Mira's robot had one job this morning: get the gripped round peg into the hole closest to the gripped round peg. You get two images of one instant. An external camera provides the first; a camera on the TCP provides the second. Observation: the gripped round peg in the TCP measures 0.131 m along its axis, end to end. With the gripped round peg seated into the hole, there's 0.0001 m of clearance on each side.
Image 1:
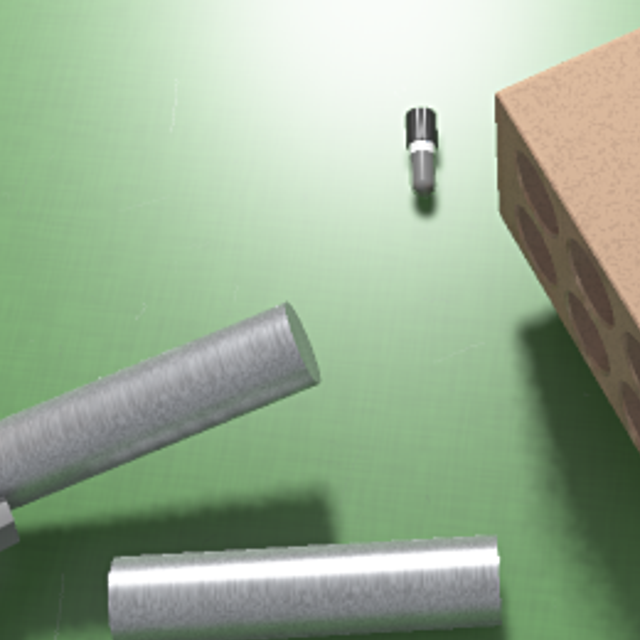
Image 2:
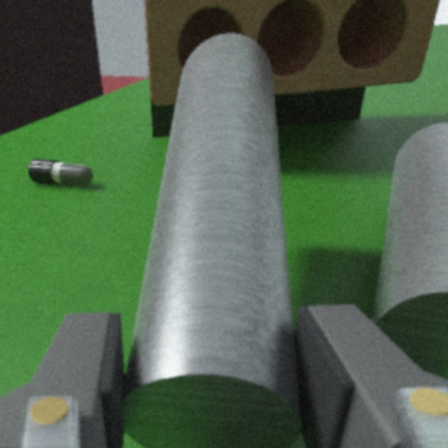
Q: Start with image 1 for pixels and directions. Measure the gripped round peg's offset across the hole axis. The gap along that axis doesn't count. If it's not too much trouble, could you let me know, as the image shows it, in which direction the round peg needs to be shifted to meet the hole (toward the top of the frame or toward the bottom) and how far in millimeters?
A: Toward the bottom of the frame, 4 mm

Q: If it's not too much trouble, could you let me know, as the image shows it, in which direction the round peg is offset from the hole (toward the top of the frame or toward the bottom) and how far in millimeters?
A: Toward the top of the frame, 4 mm

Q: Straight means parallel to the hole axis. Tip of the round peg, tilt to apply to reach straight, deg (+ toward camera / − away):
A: -14°

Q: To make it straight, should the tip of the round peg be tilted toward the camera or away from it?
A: The tip should be tilted 14° away from the camera.

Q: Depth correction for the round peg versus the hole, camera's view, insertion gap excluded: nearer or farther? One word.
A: nearer

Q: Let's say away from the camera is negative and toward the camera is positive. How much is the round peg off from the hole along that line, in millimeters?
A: -2 mm

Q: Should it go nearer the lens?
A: Yes

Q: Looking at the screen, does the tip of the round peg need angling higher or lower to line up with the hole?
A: Higher

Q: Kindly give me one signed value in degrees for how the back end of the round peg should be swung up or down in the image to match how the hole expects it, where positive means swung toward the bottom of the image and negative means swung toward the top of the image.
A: +3°
